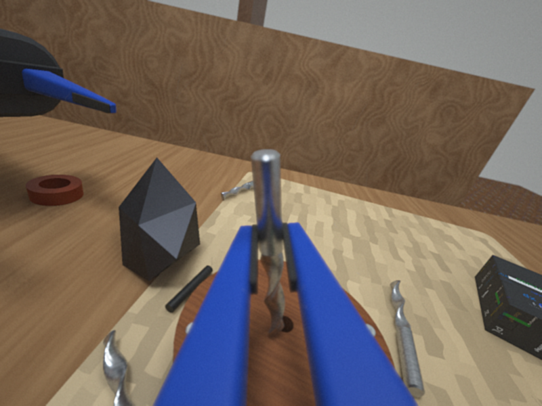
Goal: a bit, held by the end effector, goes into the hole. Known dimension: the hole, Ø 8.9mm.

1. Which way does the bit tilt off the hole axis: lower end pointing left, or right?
right
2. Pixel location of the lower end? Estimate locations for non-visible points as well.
(276, 328)
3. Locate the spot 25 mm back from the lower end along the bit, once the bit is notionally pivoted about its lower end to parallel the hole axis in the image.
(289, 289)
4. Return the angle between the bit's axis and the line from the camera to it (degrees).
35.7
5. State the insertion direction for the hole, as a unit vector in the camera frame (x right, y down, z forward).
[-0.19, 0.86, 0.47]
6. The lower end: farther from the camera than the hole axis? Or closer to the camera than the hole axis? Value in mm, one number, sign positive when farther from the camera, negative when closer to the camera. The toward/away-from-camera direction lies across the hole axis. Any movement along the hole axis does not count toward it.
-6.6
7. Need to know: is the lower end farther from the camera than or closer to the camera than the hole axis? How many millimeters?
6.6 mm closer
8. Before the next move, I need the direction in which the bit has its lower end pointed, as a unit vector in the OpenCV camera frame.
[0.06, 0.88, 0.47]
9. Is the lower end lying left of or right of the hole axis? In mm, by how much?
2.7 mm left
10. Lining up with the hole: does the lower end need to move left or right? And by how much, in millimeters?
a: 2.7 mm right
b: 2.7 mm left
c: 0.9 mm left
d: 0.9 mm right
a
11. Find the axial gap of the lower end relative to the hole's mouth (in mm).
2.7
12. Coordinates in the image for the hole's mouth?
(284, 323)
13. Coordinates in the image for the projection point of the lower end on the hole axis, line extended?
(285, 319)
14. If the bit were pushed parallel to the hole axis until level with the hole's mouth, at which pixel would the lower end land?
(274, 332)
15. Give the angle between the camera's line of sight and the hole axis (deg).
39.2
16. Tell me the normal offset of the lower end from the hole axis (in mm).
7.1
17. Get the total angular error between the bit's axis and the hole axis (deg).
14.7
